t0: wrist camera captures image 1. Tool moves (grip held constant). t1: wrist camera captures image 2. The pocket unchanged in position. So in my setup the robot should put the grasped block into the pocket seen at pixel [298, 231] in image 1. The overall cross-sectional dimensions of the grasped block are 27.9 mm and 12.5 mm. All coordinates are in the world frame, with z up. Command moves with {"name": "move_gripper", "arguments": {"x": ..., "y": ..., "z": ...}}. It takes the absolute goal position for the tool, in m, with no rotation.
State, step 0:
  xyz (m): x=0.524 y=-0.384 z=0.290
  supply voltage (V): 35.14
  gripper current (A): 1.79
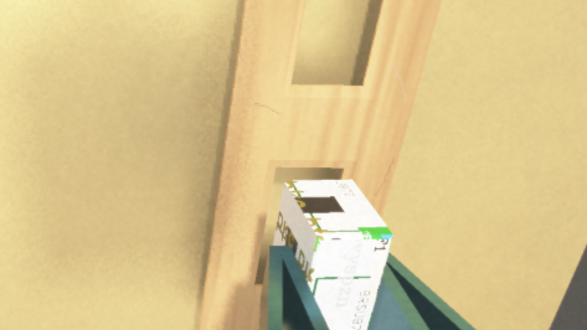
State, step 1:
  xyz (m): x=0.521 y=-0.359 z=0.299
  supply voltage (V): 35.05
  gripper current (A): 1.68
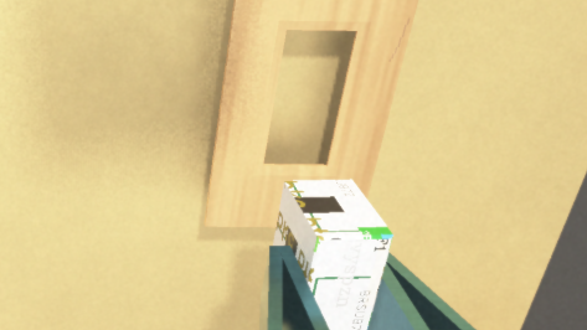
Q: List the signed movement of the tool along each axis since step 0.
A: x=-0.003 y=0.025 z=0.009
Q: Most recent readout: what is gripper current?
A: 1.68 A
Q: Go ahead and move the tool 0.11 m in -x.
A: {"name": "move_gripper", "arguments": {"x": 0.411, "y": -0.359, "z": 0.299}}
